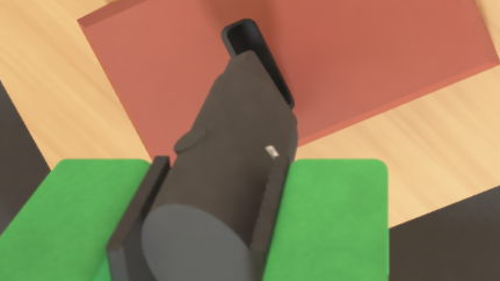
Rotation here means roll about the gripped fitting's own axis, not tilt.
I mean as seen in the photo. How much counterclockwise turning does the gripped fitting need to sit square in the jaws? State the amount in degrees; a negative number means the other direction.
-27
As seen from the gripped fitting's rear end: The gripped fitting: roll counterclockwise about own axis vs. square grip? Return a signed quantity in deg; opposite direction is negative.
27
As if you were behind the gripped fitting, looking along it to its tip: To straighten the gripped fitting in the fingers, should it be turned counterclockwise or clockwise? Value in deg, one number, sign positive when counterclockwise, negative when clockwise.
-27
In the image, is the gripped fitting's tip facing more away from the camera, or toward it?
Away
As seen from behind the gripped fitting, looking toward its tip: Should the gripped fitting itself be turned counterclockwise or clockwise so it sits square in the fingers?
Clockwise
